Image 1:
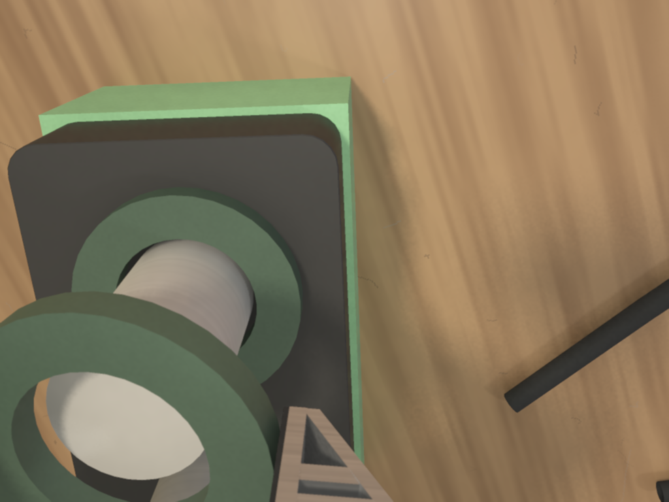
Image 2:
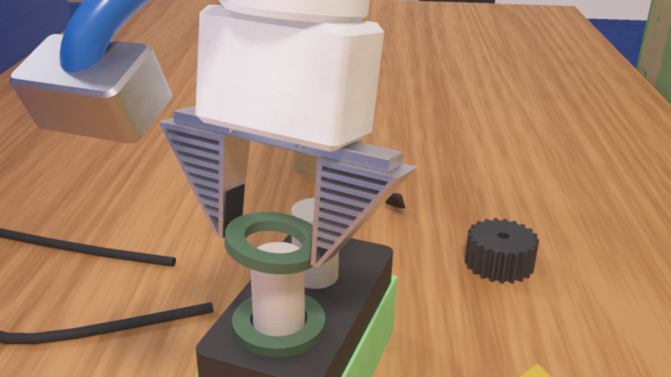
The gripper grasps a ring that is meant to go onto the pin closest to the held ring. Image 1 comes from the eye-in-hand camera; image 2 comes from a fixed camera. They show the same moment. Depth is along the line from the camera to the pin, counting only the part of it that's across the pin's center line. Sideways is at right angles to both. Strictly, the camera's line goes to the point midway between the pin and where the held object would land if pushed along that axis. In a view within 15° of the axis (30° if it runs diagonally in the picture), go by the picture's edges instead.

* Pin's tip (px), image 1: (129, 412)
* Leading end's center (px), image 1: (127, 430)
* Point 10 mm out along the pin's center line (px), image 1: (107, 455)
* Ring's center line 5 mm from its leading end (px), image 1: (111, 454)
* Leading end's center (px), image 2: (273, 246)
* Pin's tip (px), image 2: (277, 256)
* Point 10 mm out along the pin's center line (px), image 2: (276, 238)
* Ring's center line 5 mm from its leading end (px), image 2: (274, 237)
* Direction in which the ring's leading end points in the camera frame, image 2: [-0.16, 0.88, 0.45]
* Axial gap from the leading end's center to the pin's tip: 5.5 mm
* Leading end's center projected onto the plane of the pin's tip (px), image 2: (273, 256)
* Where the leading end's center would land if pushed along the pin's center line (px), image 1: (138, 408)
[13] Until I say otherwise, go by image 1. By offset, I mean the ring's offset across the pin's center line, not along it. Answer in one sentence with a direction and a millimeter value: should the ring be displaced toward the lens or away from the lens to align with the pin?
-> It should be displaced 1.4 mm away from the lens.
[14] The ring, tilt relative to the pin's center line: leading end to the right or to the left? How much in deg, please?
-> Right, 4°
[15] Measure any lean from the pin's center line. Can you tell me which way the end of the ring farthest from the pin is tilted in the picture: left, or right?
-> Left
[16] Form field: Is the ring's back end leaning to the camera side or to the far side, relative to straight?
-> The back end leans 7° to the far side.
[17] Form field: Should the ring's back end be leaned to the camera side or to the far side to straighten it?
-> The back end should be leaned 7° to the camera side.
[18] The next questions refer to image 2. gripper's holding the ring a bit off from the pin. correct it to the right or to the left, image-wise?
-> to the right
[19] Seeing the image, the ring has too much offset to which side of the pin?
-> The left
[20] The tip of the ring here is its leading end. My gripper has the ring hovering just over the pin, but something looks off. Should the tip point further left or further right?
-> Further right.
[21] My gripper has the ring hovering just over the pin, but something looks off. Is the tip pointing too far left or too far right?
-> Too far left.
